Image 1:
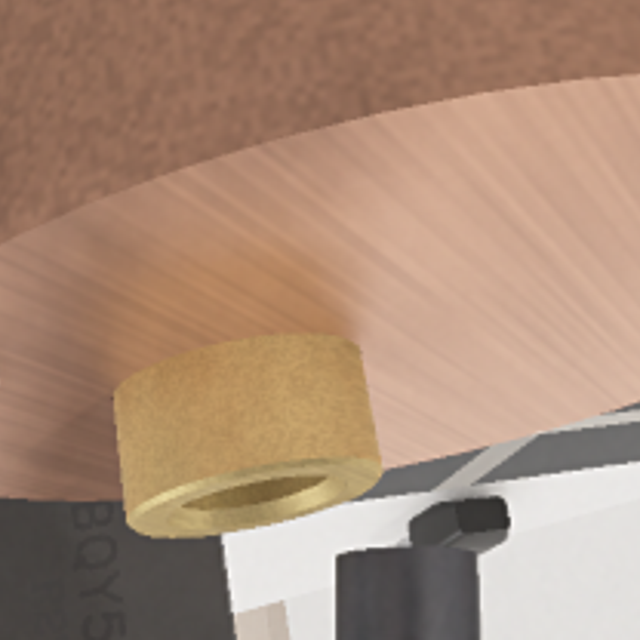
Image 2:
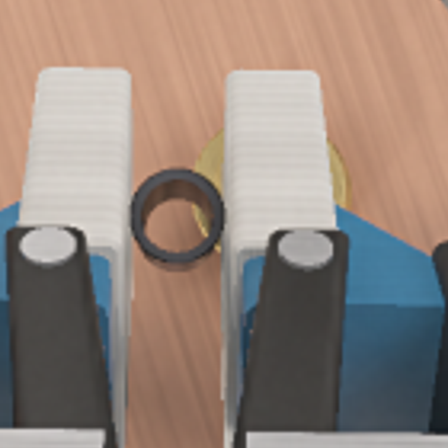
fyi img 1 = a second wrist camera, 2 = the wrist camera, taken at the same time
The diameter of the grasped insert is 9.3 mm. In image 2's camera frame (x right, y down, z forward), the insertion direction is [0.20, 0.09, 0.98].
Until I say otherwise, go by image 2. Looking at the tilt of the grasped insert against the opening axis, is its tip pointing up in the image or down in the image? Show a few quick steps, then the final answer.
Tip at [177, 230]
20 mm back along its center line: [177, 219]
If it were straight, that would be at [139, 227]
The difference has a component of 7.7 px up in the image
At about 10.08 px/mm, that's 7.7 / 10.08 = 0.8 mm
Its rear end leans asin(0.8 / 20) = 2° that way, so its tip points down in the image
Answer: down

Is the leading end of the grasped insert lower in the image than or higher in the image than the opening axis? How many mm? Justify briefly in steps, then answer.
Tip at [177, 230], opening at [266, 190]
Gap along the axis ≈ 6.1 mm
Pushed straight in, it lands at [187, 231]
Its miss has a component of 41.1 px down in the image
Scale that way ≈ 8.73 px/mm
Offset = 41.1 / 8.73 = 4.7 mm
Answer: 4.7 mm lower

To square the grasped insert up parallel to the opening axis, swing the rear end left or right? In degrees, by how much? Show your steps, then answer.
Tip at [177, 230]
20 mm back along its center line: [177, 219]
If it were straight, that would be at [139, 227]
The difference has a component of 36.8 px right
At about 9.85 px/mm, that's 36.8 / 9.85 = 3.7 mm
Its rear end leans asin(3.7 / 20) = 11° that way, so its tip points left
Answer: 11° left
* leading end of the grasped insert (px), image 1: [406, 555]
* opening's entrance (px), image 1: [257, 502]
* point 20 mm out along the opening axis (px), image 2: [241, 181]
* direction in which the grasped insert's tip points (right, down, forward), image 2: [0.01, 0.13, 0.99]
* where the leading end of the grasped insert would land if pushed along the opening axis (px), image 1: [387, 458]

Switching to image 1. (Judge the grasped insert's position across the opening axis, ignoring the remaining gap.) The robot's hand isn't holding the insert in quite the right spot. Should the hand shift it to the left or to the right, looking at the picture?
It should shift it to the left.

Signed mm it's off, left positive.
-9.2 mm
